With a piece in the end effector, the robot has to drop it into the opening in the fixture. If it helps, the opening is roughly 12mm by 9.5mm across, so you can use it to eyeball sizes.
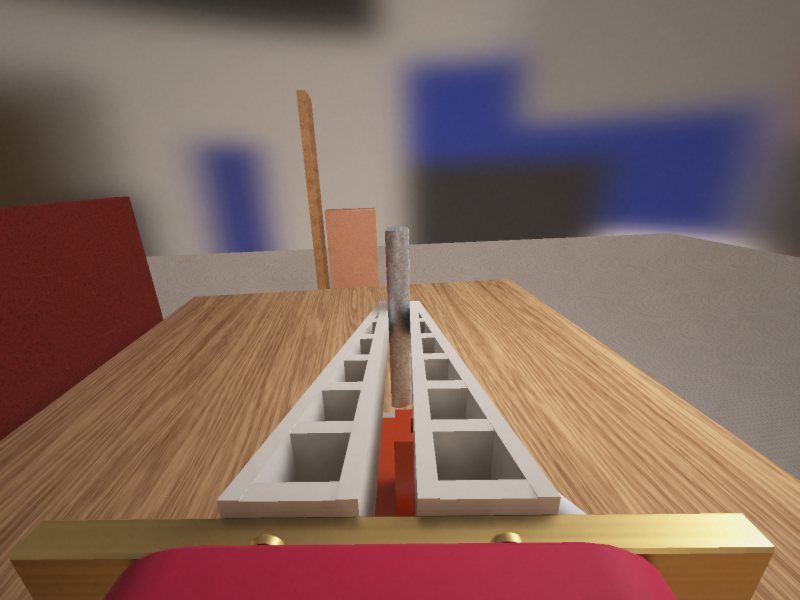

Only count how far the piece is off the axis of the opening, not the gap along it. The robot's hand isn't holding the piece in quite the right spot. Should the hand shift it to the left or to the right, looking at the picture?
It should shift it to the right.
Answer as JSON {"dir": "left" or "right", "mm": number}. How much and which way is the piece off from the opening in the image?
{"dir": "left", "mm": 8.7}
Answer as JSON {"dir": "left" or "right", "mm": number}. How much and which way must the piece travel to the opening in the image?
{"dir": "right", "mm": 8.7}
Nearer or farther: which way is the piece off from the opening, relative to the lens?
Farther
